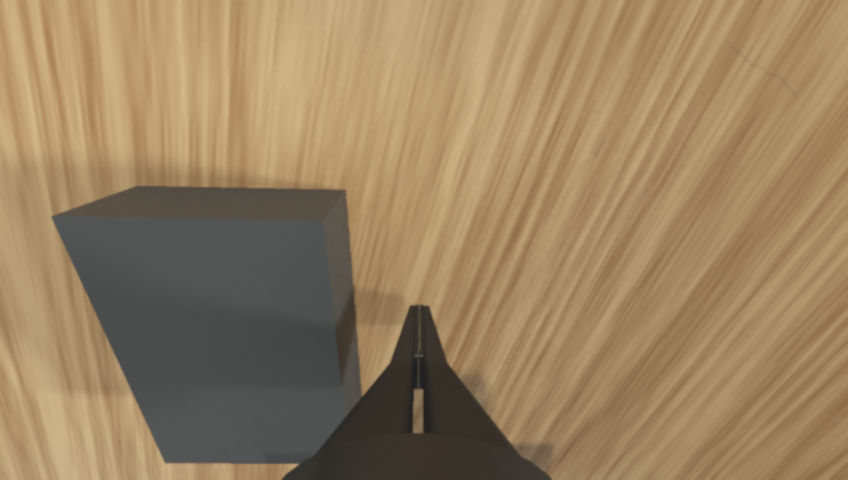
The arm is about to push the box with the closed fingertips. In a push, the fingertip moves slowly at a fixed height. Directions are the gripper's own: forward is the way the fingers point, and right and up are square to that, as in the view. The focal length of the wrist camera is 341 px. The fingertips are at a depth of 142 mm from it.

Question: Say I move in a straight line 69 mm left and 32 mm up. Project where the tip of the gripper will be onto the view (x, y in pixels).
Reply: (236, 249)

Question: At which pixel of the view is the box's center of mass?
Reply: (250, 334)

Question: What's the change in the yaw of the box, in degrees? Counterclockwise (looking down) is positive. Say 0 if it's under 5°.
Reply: 35

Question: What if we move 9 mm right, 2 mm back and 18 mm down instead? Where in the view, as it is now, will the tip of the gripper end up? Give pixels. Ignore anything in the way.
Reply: (440, 356)
